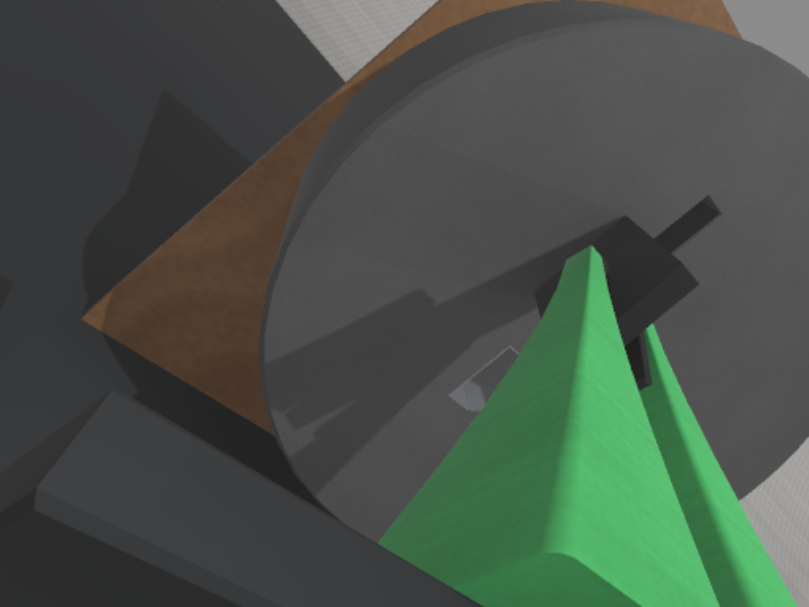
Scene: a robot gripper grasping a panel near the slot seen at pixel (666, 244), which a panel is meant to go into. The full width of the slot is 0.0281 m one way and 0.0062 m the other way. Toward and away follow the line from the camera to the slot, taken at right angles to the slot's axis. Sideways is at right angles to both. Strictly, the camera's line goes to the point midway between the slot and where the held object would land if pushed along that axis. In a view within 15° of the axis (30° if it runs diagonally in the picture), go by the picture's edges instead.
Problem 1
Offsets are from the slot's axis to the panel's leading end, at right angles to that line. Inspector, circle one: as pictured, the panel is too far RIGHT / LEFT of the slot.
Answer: Left
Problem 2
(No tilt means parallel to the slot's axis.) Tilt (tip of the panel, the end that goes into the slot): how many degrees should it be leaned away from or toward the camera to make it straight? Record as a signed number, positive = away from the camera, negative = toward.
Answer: -15.2°
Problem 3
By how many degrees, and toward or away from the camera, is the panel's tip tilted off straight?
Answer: 15.2 degrees, away from the camera.
